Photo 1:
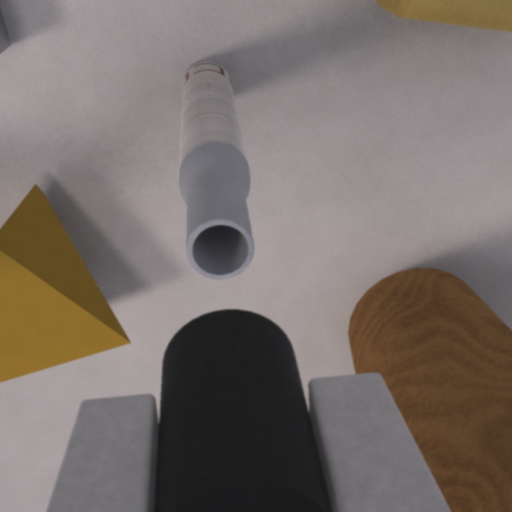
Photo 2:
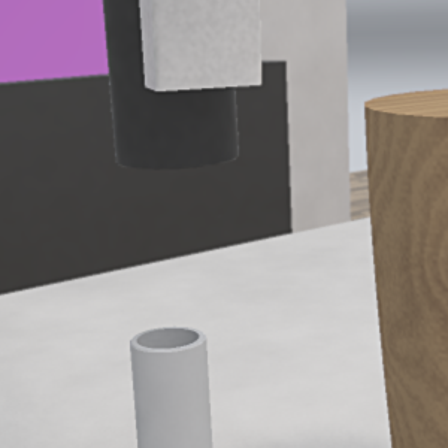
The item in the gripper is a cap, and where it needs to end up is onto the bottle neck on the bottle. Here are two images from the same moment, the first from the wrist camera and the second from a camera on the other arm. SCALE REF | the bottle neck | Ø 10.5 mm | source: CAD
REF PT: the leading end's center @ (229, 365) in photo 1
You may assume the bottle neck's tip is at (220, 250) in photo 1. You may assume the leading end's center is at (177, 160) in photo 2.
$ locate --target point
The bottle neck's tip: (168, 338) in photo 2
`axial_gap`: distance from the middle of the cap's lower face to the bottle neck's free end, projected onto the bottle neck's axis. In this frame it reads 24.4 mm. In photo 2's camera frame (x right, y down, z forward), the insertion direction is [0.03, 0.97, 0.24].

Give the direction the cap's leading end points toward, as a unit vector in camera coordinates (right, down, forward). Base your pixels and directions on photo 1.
[-0.07, -0.34, 0.94]

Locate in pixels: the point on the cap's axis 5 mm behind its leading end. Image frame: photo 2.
(175, 122)

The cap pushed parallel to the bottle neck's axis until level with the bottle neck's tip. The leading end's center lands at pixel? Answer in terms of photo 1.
(221, 267)

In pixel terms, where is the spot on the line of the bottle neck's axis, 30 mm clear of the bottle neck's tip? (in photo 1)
(230, 374)

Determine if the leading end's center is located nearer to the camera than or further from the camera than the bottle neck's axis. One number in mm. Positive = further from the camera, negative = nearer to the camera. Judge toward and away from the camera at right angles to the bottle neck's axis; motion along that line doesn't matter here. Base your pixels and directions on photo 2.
+0.5

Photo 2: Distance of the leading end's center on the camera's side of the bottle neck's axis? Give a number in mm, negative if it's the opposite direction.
-0.5

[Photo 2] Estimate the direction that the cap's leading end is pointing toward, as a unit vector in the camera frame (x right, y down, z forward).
[0.04, 0.97, 0.24]

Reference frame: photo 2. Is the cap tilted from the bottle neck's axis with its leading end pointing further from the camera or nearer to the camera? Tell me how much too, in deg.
0°

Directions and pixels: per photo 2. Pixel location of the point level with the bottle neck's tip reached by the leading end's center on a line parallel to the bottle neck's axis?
(188, 335)

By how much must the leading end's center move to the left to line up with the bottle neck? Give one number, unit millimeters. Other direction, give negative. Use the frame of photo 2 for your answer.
+2.9

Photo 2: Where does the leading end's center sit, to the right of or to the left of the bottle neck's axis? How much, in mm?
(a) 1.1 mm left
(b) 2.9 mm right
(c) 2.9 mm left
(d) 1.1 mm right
b

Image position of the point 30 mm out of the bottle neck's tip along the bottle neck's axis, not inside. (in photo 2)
(153, 119)

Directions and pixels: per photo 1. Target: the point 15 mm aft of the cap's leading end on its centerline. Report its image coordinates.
(237, 456)
